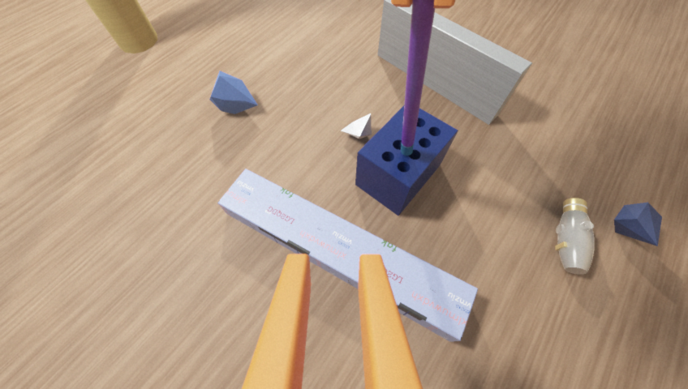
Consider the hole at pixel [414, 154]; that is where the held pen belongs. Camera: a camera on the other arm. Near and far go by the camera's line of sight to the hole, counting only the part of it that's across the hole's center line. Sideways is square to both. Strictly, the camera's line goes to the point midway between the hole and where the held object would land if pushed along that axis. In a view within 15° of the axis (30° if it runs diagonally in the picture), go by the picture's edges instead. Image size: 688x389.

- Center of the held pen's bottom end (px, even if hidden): (406, 151)
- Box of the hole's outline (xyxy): [408, 149, 420, 159]
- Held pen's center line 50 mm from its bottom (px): (411, 108)
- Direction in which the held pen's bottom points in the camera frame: [0.15, 0.35, 0.93]
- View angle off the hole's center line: 36 deg
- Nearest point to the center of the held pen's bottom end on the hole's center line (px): (414, 152)
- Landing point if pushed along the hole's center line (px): (406, 152)

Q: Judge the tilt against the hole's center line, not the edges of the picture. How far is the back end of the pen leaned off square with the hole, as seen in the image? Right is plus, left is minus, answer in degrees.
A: -5°

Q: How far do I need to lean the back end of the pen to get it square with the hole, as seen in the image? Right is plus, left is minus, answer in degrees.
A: 5°

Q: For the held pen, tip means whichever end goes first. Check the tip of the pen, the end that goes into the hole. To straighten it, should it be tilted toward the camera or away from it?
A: Toward the camera
